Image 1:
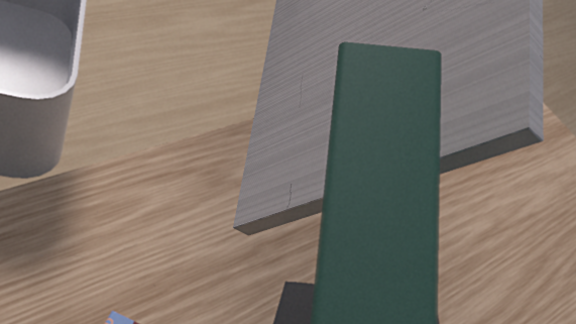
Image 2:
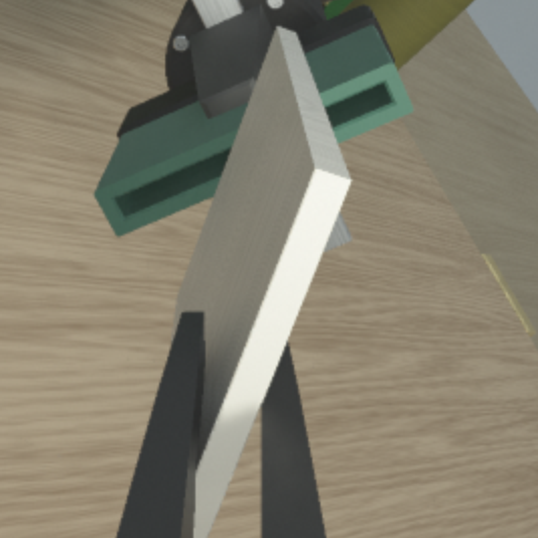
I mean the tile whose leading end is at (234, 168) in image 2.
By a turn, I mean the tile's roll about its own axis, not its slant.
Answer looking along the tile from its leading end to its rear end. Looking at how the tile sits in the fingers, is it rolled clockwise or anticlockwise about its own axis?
Anticlockwise
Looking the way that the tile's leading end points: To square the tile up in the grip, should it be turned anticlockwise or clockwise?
Anticlockwise
